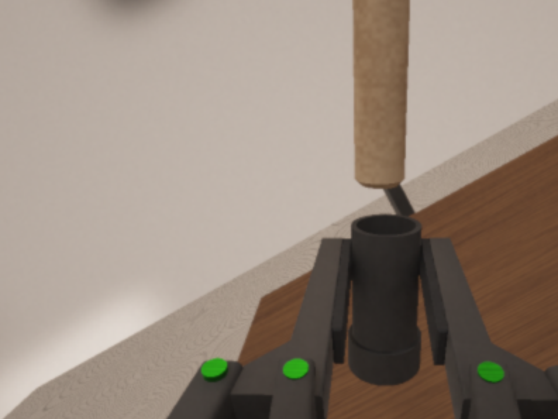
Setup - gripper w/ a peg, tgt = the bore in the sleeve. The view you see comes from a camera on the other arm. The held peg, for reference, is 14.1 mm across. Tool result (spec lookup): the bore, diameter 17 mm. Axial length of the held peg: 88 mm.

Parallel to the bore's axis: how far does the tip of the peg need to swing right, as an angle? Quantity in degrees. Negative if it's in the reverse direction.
0
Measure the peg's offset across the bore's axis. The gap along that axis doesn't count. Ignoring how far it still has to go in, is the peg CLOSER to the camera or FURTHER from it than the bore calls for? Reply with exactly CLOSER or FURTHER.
FURTHER
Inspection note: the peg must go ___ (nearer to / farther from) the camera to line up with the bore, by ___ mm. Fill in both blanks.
Nearer to, 2.7 mm
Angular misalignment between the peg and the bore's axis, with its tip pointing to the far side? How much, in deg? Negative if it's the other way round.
0
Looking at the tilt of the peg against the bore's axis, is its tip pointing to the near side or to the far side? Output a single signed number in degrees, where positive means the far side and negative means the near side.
0
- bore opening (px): [386, 224]
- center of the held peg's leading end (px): [379, 184]
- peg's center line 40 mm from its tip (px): [381, 27]
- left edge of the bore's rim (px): [356, 224]
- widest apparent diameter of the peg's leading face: 37 px
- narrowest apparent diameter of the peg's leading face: 9 px
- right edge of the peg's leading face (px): [398, 184]
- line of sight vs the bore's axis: 71 degrees
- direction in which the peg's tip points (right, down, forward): [0.01, 0.94, 0.34]
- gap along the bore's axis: 11.0 mm
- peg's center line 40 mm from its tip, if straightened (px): [381, 27]
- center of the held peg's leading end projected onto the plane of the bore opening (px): [379, 221]
